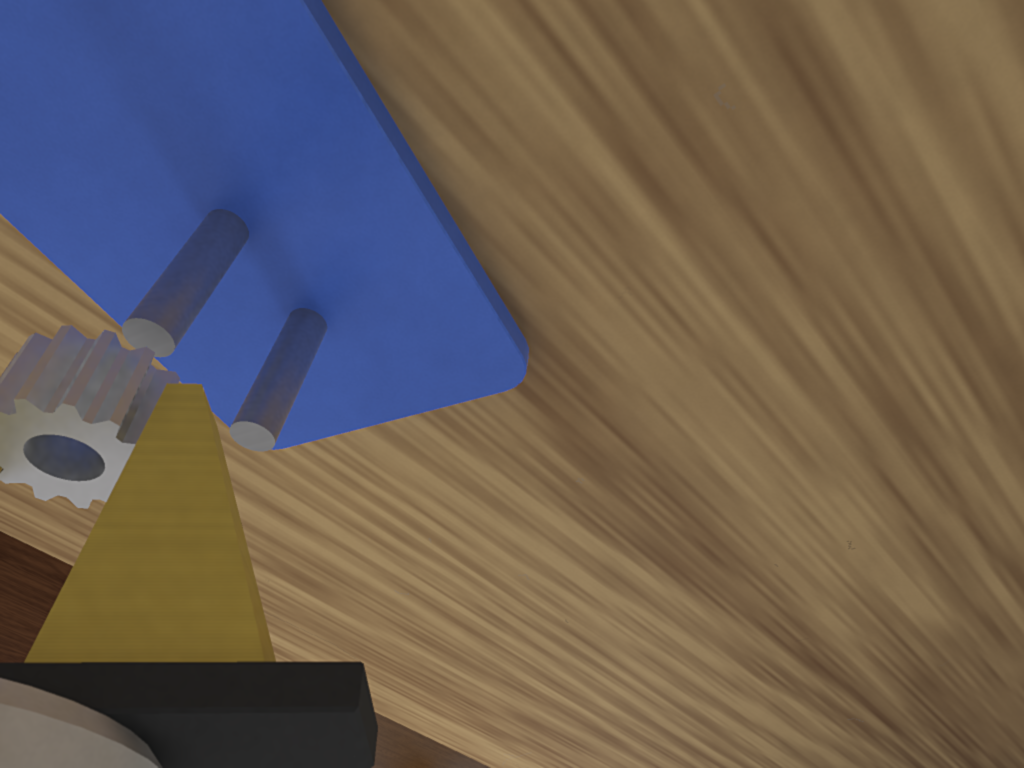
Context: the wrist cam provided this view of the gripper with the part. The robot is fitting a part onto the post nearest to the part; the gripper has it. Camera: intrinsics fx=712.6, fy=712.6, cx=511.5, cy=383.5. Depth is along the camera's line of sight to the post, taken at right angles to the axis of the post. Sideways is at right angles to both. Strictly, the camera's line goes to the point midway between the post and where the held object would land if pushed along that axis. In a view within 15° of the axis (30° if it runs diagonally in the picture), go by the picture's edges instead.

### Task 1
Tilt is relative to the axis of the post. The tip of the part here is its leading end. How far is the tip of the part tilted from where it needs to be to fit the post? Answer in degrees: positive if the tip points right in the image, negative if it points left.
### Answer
-6°
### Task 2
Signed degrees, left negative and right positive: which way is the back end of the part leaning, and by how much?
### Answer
+6°
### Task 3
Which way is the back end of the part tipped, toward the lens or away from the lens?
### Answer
Toward the lens
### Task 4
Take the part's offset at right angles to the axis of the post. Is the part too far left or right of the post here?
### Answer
left
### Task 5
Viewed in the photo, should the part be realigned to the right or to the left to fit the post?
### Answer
Right
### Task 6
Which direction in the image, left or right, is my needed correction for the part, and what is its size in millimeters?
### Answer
Right, 1 mm
